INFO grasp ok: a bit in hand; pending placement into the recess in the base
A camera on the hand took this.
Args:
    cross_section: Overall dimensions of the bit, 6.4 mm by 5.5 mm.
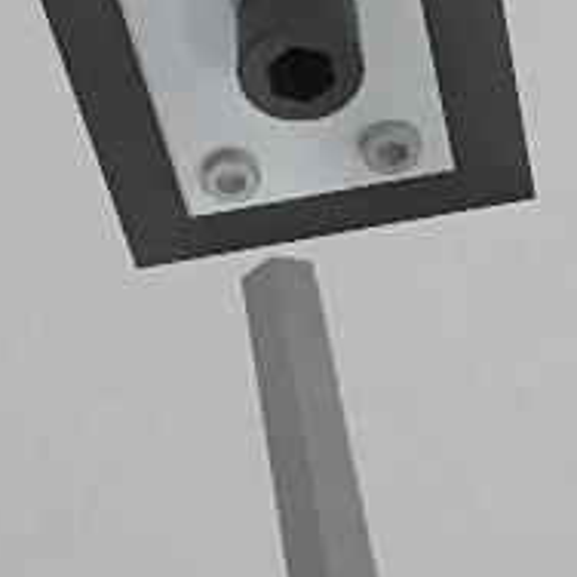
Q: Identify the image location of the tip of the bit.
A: (279, 279)
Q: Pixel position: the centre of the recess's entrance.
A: (301, 74)
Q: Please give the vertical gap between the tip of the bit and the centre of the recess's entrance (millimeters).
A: 25.2 mm
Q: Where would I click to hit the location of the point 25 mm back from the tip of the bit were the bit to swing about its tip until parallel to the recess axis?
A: (292, 556)
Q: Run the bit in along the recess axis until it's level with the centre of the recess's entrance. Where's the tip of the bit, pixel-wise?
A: (270, 77)
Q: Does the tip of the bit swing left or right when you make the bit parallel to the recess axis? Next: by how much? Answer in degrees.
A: right, 6°
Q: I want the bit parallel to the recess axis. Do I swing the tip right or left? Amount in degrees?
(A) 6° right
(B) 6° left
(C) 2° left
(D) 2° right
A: A
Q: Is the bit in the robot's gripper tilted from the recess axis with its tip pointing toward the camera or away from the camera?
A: toward
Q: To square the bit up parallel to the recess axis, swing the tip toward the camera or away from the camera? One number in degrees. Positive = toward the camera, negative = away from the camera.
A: -3
